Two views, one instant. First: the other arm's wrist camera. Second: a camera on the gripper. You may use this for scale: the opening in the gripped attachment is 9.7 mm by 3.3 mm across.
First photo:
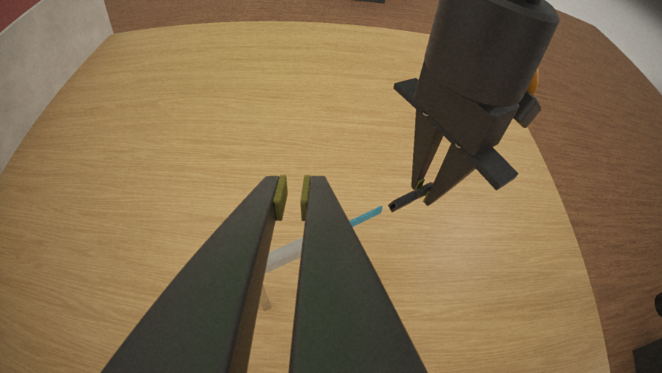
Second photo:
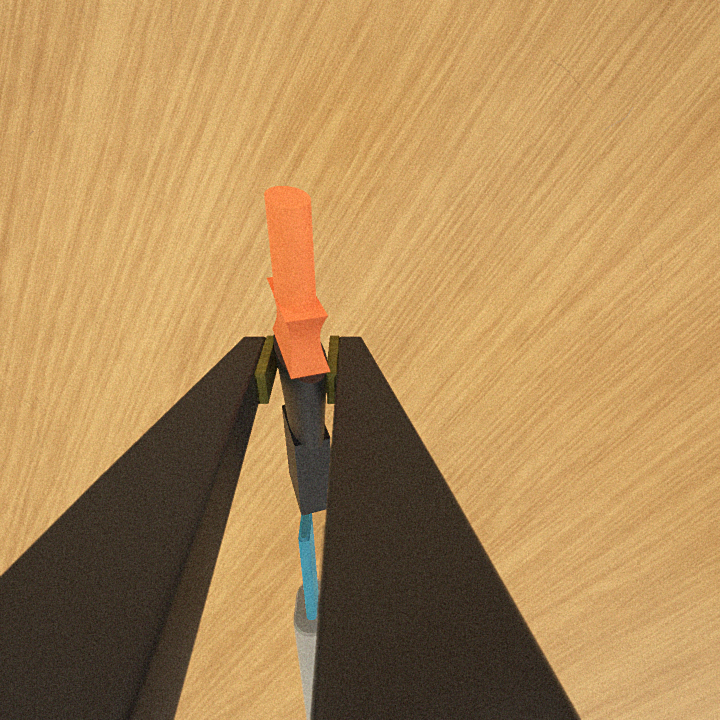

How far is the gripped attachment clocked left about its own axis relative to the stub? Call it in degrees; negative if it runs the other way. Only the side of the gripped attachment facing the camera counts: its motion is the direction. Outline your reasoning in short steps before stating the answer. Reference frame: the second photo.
Across its leading end, its midline runs from (294, 493) to (325, 486)
Matched to the stub, that would run from (294, 489) to (326, 489)
So it's rolled about 18° right
=> -18

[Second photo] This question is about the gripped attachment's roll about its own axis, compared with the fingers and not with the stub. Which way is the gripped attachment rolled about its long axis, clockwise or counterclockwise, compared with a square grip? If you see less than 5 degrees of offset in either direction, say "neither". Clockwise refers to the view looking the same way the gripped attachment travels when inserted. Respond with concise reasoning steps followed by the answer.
Across its leading end, its midline runs from (294, 493) to (325, 486)
Square in the fingers, that would run from (294, 489) to (326, 489)
So it's rolled about 18° counterclockwise
=> counterclockwise

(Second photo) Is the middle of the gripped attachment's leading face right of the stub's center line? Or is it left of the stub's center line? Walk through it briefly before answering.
Leading end at (310, 489), stub at (305, 524)
Gap along the axis ≈ 10.6 mm
Pushed straight on, it lands at (312, 519)
Its miss has a component of 8.1 px right
Scale that way ≈ 4.09 px/mm
Offset = 8.1 / 4.09 = 2.0 mm
=> right

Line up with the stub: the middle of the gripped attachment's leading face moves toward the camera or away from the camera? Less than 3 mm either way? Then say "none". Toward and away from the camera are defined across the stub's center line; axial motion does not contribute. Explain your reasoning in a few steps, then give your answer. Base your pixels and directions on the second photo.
The second photo: leading end at (310, 489), stub at (305, 524)
The first photo: leading end at (392, 206), stub at (381, 209)
Let g be the gap along the axis, d the offset away from the second photo's camera, and s the offset to the right in the second photo
s ≈ 2.0 mm
In the second photo it looks 7.5 mm out along the axis: 0.63 g + 0.78 d - 0.01 s = 7.5
In the first photo it looks 9.3 mm out along the axis: 0.89 g - 0.43 d + 0.12 s = 9.3
Solving: g = 10.7 mm, d = 1.0 mm
=> none
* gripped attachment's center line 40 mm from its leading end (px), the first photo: (427, 188)
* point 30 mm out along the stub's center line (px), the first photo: (409, 195)
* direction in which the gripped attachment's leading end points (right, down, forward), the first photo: [-0.86, 0.37, -0.35]
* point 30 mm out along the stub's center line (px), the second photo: (296, 431)
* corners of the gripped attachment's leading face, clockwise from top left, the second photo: (288, 472), (318, 465), (334, 508), (301, 516)
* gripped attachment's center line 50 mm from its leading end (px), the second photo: (295, 296)
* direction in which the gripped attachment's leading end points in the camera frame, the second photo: [0.00, 0.84, 0.54]
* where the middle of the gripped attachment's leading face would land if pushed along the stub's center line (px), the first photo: (382, 211)
